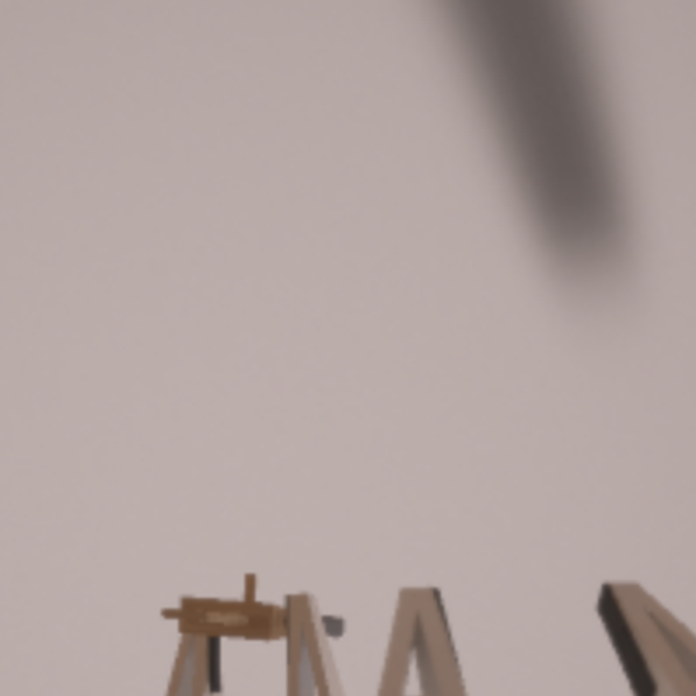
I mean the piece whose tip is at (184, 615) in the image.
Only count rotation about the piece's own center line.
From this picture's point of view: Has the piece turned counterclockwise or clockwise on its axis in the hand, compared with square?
clockwise
